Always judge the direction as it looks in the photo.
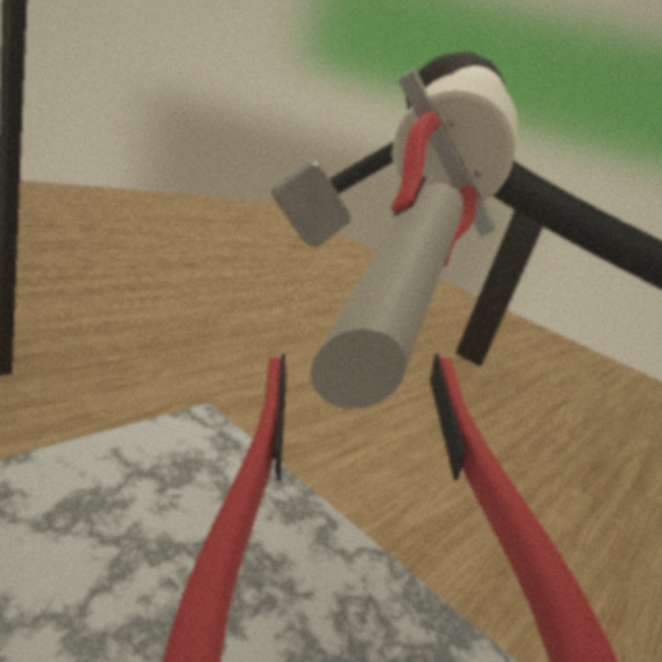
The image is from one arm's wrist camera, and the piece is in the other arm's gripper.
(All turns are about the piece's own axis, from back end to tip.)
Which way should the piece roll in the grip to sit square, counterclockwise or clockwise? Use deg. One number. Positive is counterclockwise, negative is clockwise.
-20
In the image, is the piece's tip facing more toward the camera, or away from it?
Toward
